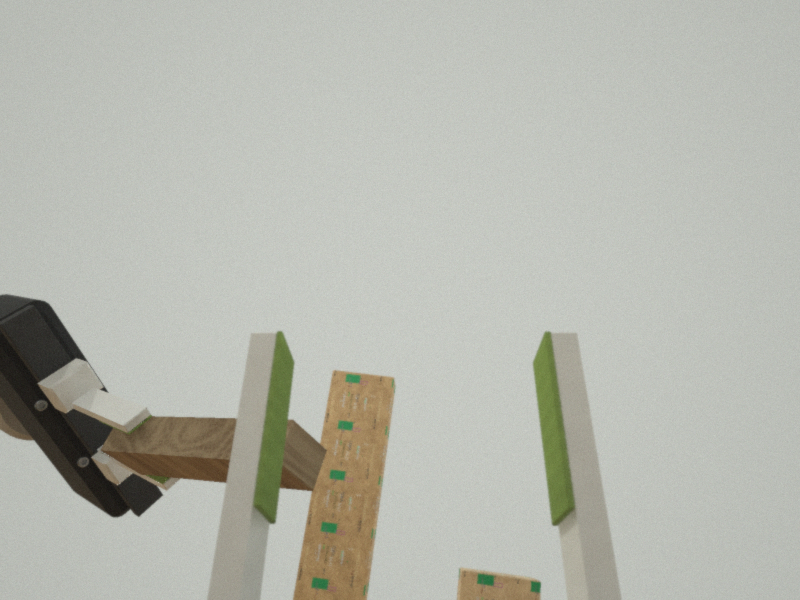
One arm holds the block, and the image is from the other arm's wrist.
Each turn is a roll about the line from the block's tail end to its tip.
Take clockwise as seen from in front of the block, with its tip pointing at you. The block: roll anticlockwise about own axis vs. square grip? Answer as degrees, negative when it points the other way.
19

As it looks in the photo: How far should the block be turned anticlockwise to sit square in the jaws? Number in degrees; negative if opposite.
-19
